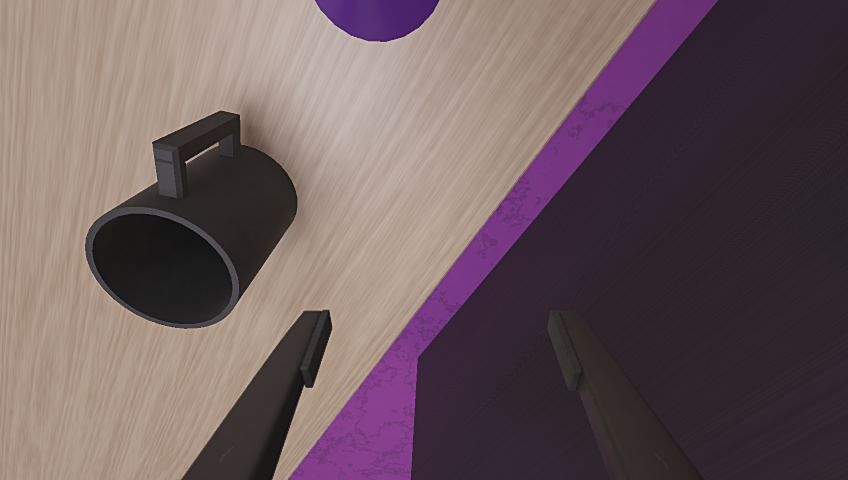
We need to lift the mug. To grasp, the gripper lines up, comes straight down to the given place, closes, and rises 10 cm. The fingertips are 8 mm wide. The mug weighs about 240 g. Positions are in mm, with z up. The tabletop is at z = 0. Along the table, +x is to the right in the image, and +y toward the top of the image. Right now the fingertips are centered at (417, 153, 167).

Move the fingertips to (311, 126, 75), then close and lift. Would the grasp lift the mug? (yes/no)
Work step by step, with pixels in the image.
Open fingertips: (193, 242) and (316, 241)
Their height above the table: 75 mm
Way in: clear.
The fingers overlap it by 27 mm from their tips.
Width at the pads: 3 mm
Once gripped, the pads press on it head-on.
Weight: about 240 g
Center of mass: (216, 214), 36 mm horizontally from the middle of where it's gripped
The pads can hold that.
Answer: yes

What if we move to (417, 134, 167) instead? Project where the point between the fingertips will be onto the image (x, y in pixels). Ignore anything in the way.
(437, 358)

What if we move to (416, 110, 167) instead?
(434, 401)
